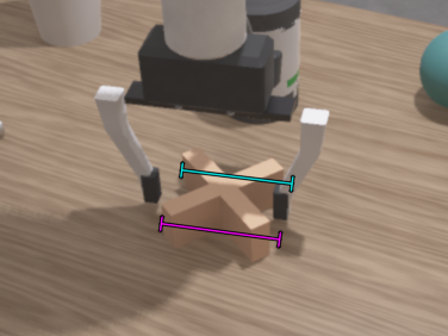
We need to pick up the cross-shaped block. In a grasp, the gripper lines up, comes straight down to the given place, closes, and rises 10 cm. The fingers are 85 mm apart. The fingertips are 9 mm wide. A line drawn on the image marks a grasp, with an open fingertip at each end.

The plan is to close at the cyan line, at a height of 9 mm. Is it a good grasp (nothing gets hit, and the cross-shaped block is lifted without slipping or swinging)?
No.
